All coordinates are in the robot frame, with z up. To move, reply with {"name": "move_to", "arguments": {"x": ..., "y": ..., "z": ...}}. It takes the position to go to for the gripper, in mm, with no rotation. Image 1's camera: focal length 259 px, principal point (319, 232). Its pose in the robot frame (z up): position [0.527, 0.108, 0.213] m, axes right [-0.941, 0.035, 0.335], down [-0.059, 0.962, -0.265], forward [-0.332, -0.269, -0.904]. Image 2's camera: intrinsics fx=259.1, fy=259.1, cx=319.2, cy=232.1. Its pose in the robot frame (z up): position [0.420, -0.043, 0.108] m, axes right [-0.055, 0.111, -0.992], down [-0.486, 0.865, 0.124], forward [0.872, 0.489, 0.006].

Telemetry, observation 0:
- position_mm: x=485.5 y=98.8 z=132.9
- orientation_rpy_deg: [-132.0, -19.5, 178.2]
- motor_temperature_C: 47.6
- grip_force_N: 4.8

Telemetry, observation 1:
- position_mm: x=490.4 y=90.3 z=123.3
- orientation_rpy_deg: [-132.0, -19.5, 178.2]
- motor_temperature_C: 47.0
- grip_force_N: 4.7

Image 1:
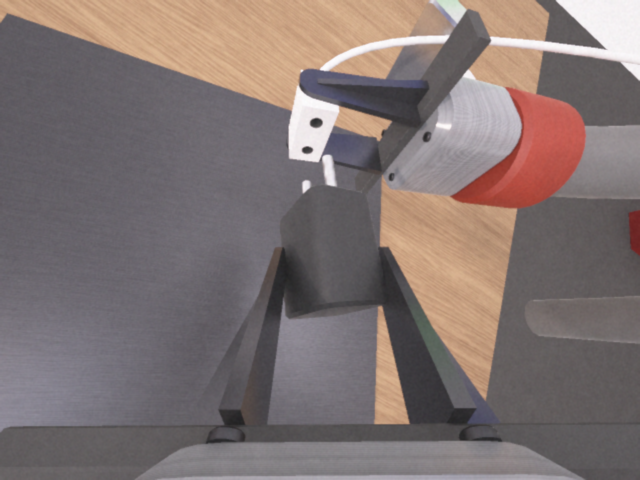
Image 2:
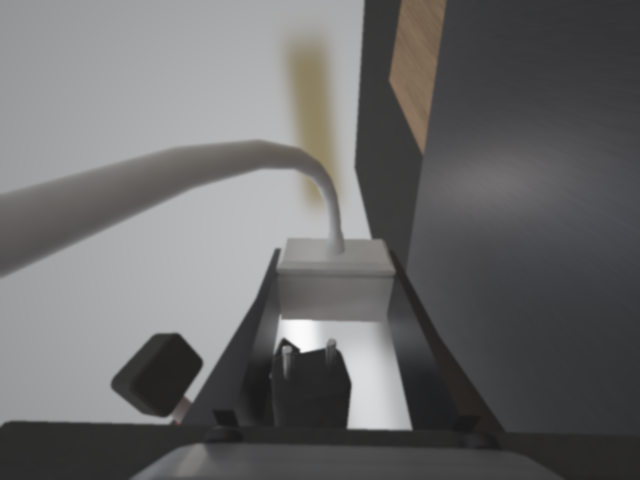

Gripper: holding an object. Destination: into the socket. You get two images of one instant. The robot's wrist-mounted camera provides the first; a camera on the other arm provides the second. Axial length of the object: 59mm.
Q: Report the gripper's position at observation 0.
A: x=485.5 y=98.8 z=132.9
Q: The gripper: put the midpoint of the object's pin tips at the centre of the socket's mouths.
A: {"name": "move_to", "arguments": {"x": 488.0, "y": 65.3, "z": 111.7}}
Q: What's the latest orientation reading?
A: [-132.0, -19.5, 178.2]
